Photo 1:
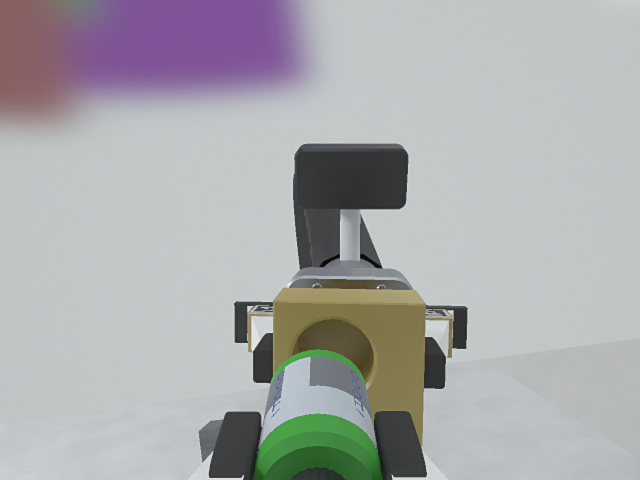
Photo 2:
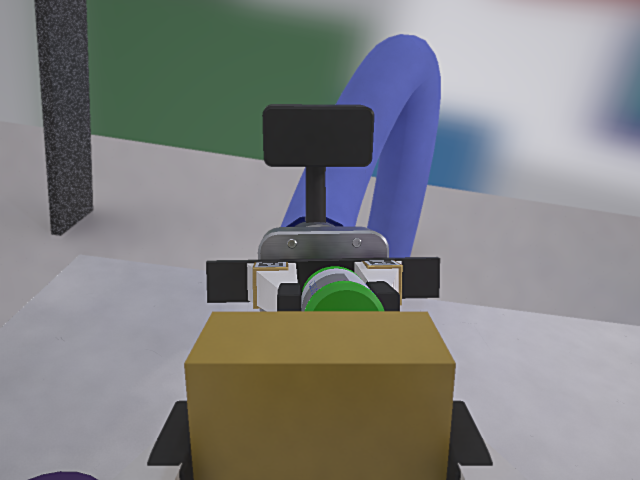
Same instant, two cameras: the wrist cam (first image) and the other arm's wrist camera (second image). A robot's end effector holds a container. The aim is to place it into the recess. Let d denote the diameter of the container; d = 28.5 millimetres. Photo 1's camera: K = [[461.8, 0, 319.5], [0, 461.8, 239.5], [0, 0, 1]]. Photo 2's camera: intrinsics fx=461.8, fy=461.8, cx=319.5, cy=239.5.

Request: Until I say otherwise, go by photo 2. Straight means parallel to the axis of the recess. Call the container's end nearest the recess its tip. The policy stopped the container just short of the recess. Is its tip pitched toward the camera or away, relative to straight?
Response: Its tip is pitched toward the camera.
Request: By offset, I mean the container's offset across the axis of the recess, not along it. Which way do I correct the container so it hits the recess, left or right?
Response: left
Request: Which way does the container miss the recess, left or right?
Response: right
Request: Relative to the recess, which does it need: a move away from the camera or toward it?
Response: away
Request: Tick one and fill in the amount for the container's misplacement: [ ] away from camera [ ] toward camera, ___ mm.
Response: Toward camera, 1.7 mm
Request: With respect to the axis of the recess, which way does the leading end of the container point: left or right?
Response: right
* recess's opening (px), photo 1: (332,360)
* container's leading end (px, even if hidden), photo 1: (317,390)
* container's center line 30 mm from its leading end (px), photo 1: (317,461)
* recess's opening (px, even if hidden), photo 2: (340,384)
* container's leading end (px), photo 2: (345,325)
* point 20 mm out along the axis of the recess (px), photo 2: (337,348)
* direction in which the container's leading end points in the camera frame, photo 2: [0.07, 0.10, -0.99]
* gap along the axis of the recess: 32.1 mm
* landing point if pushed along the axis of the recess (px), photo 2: (352,377)
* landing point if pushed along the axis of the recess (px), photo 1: (324,355)
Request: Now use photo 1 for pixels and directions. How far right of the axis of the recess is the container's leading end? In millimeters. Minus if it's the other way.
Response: -3.4
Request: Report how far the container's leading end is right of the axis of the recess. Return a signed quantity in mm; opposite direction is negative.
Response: -3.4
